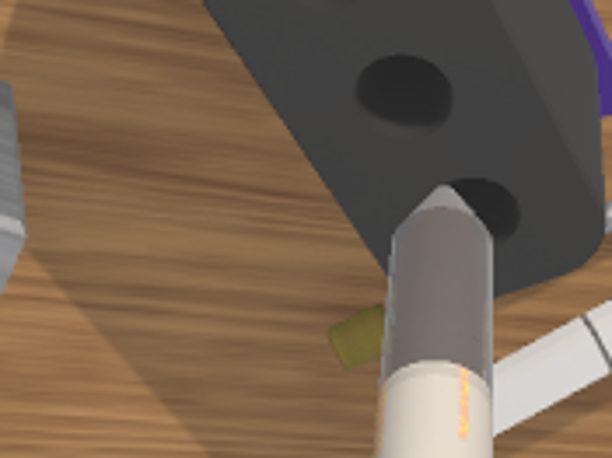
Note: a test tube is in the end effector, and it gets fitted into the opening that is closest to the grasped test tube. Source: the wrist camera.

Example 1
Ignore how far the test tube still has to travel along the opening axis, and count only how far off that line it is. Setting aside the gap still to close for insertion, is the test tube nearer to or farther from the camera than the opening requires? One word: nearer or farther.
farther

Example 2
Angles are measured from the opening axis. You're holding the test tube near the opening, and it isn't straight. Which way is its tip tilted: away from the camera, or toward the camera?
away

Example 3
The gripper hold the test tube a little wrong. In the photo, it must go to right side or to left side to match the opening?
Left side

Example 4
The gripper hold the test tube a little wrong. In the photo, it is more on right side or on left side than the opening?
Right side
